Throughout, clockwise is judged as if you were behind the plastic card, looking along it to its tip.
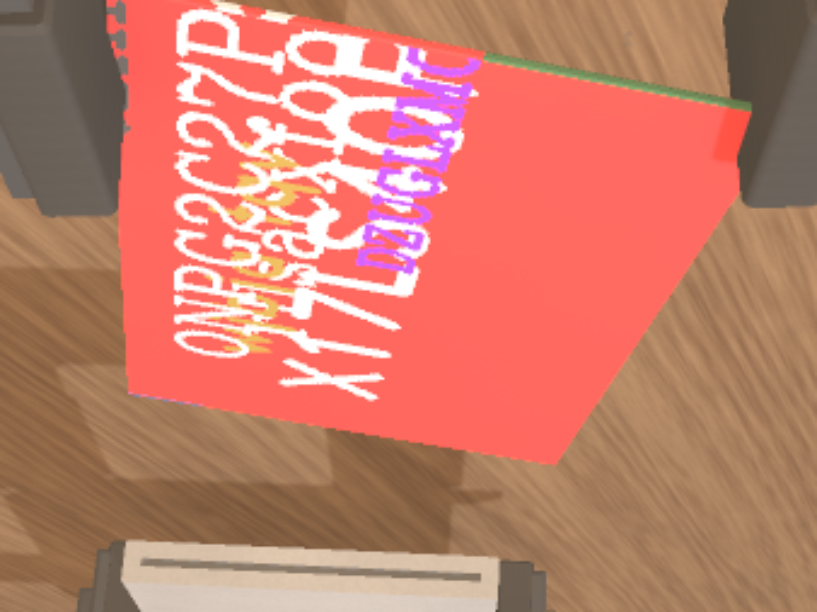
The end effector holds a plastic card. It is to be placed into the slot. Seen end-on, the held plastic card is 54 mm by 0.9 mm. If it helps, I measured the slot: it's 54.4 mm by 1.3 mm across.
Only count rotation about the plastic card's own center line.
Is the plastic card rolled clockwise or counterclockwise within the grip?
Clockwise
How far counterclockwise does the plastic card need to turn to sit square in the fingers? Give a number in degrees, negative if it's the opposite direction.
8
